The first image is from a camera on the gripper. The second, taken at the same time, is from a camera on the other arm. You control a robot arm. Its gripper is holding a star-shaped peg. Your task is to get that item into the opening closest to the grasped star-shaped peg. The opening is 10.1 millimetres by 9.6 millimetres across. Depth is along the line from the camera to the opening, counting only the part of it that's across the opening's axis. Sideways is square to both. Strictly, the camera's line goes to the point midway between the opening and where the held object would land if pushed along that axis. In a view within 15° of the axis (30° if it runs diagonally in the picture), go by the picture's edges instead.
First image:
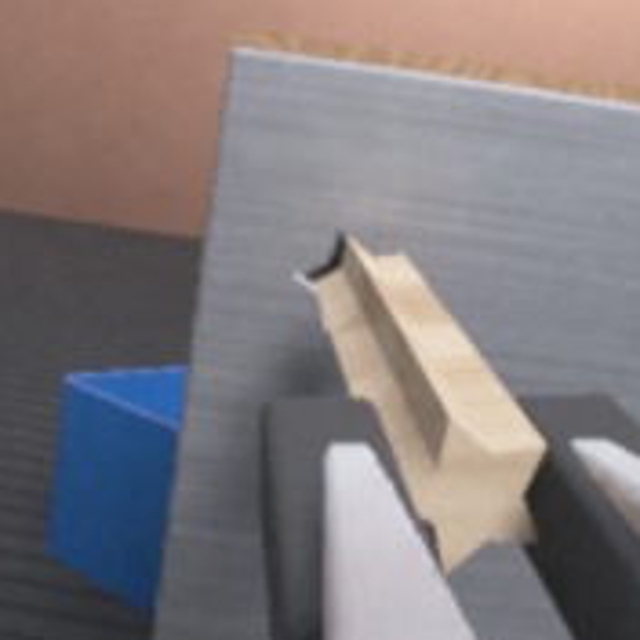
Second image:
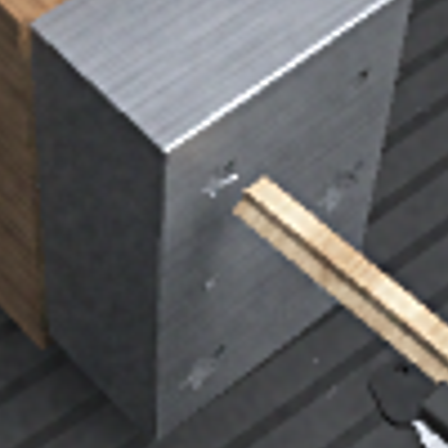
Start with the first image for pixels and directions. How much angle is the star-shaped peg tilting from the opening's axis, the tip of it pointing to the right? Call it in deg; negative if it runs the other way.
-3.6
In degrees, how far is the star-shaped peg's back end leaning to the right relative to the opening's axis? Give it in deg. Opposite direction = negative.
3.6
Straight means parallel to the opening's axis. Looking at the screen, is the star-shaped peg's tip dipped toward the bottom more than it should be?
No
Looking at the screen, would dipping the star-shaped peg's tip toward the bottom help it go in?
Yes
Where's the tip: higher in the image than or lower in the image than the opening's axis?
higher
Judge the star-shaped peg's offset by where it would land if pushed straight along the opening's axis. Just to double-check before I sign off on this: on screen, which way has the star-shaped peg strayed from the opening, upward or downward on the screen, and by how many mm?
Upward, 1 mm
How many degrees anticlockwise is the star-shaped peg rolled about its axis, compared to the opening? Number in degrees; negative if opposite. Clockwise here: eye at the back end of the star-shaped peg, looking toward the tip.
7.5
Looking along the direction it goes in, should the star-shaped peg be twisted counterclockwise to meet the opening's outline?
No.
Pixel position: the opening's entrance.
[348, 282]
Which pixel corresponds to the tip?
[362, 283]
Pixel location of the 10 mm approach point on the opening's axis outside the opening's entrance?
[350, 297]
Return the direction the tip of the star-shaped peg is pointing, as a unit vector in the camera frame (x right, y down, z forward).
[0.00, -0.14, 0.99]
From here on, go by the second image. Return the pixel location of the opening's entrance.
[220, 178]
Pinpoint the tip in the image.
[250, 195]
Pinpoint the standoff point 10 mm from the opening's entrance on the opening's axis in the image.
[252, 208]
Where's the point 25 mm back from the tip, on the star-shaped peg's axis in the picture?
[339, 269]
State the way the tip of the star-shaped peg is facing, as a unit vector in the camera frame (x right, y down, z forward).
[-0.69, -0.56, 0.47]
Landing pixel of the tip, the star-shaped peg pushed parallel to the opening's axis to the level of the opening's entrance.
[224, 172]
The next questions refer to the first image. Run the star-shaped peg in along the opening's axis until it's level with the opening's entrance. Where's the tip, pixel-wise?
[360, 272]
